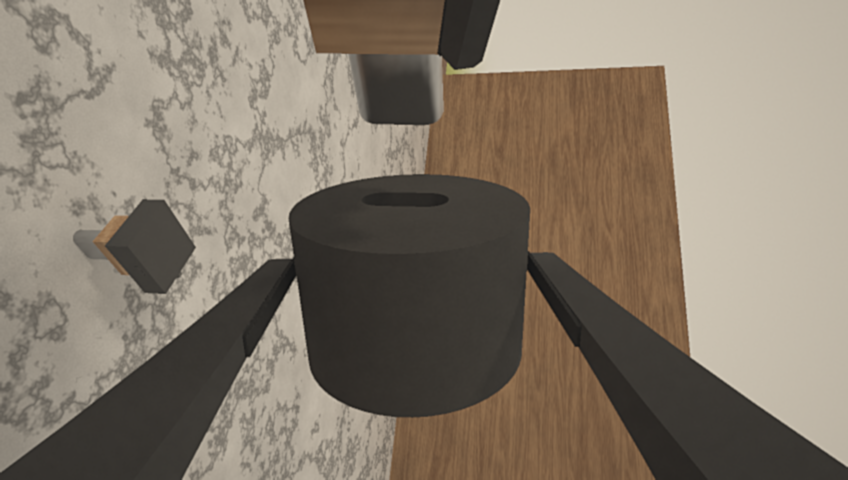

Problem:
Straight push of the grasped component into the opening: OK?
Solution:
No. Tilt the grasped component's rear end 3.2° right and 28.5° away from the camera, pivoting on its tip. Move the grasped component 2.4 mm away from the camera. Then push it straight in.
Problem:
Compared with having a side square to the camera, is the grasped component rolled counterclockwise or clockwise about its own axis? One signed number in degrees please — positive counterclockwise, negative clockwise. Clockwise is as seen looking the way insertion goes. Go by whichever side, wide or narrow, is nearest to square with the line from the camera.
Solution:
-11.4
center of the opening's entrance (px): x=405, y=199
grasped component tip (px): x=401, y=113
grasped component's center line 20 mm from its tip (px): x=391, y=26
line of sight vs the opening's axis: 72.1°
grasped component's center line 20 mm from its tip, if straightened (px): x=397, y=14
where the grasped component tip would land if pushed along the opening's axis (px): x=405, y=202
